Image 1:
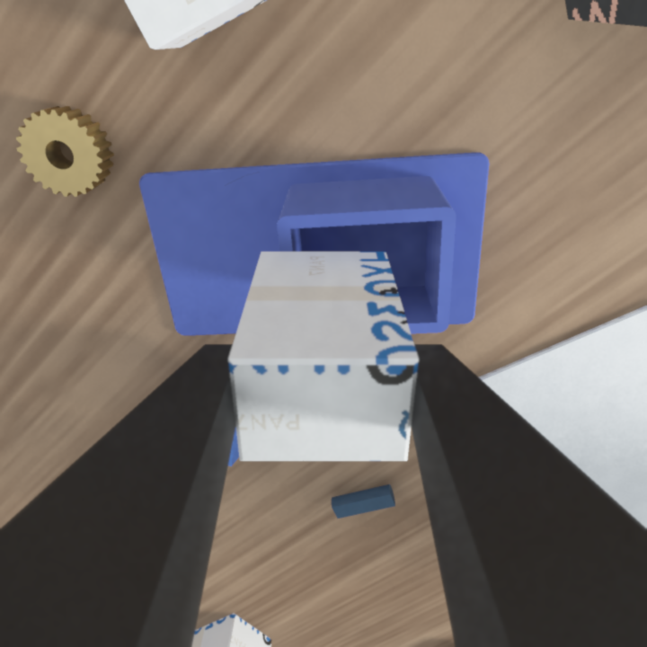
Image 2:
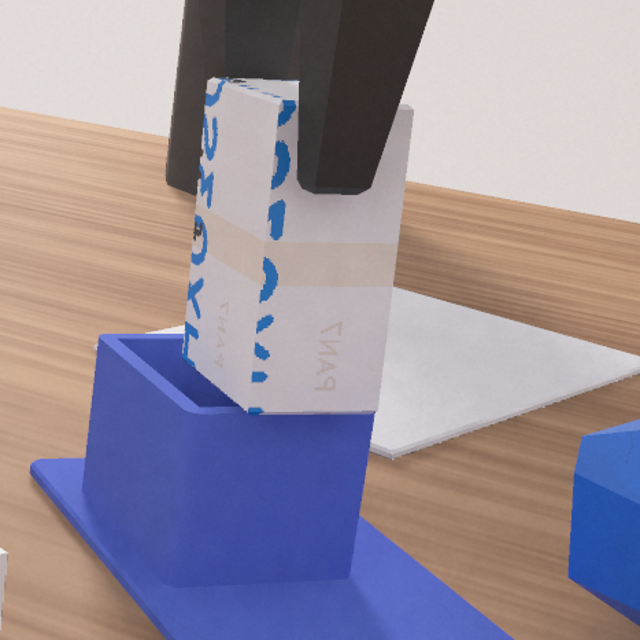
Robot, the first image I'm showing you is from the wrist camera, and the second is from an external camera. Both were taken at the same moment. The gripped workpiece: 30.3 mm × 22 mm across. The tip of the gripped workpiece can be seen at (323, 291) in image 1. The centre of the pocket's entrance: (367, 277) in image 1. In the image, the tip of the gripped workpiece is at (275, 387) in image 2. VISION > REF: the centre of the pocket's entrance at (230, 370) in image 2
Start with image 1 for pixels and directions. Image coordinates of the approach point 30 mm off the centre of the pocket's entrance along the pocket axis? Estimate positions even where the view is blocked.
(373, 340)
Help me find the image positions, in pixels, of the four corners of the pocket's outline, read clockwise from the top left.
(290, 228), (442, 220), (436, 322), (300, 328)
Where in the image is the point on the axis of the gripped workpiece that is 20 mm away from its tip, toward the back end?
(323, 329)
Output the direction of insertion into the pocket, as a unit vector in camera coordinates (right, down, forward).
[0.03, -0.50, 0.86]
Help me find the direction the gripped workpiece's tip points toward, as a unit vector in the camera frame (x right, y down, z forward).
[0.00, -0.48, 0.88]
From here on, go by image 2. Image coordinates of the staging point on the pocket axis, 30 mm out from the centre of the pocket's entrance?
(253, 199)
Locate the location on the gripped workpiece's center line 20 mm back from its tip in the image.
(287, 269)
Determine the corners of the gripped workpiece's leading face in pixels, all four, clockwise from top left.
(186, 362), (297, 362), (371, 413), (250, 415)
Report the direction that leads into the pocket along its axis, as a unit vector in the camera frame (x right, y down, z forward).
[-0.09, 0.97, 0.24]
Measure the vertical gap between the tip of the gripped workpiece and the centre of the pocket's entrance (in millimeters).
1
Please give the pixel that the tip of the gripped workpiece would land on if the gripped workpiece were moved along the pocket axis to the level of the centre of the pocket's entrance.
(274, 391)
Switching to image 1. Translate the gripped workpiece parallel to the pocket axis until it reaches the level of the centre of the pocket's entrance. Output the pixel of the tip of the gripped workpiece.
(323, 289)
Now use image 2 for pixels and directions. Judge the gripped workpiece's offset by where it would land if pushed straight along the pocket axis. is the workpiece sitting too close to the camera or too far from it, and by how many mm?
too close to the camera, 9 mm
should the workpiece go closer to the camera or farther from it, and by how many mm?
farther from the camera, 9 mm
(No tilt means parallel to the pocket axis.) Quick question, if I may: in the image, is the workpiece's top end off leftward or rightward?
It is off 2° leftward.
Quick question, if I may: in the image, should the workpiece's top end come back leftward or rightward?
It should come back 2° rightward.
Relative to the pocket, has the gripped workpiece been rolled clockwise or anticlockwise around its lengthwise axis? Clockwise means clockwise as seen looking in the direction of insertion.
clockwise
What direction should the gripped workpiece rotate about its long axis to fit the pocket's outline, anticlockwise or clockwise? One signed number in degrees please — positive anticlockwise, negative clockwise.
4
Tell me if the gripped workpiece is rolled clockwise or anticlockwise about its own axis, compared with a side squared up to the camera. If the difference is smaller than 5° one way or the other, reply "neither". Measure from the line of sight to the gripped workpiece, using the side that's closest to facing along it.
anticlockwise
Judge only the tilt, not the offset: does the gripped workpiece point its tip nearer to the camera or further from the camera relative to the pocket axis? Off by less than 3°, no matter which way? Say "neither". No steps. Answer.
neither
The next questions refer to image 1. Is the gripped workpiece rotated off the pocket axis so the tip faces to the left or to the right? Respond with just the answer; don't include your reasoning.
left
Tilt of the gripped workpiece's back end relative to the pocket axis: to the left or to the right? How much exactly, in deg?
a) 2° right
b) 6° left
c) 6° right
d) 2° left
a
